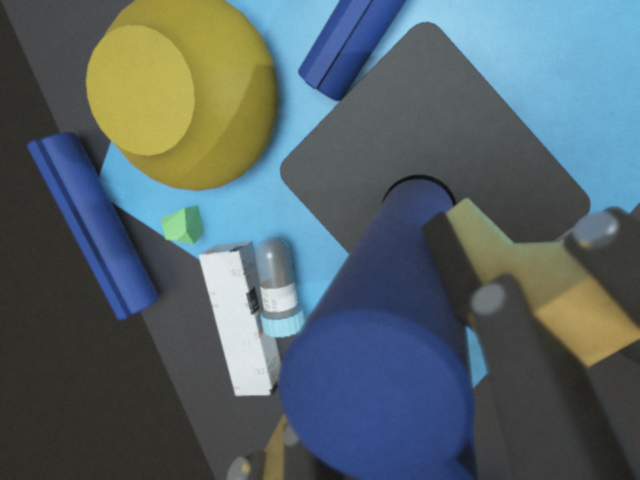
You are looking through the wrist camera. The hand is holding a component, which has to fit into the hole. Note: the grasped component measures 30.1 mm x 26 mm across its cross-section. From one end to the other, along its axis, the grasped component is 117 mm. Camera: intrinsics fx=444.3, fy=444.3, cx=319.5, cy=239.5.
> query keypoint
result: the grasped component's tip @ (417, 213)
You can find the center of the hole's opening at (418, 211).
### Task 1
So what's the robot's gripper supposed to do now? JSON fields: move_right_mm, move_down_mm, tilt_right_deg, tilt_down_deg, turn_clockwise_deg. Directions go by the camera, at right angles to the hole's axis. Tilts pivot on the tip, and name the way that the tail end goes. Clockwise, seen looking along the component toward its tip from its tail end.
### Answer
{"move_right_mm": 0.1, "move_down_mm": -0.1, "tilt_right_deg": 0, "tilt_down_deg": 0, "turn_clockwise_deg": 0}
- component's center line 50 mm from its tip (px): (407, 253)
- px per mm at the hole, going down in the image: 2.6
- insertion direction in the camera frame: [0.26, -0.27, 0.93]
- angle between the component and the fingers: 20°
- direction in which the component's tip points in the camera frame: [0.26, -0.27, 0.93]
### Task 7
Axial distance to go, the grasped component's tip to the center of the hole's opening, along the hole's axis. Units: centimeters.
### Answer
Can't tell exactly when looking along the axis: about 0 to 1.2 cm. A side view would settle it.
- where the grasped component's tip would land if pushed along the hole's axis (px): (417, 212)
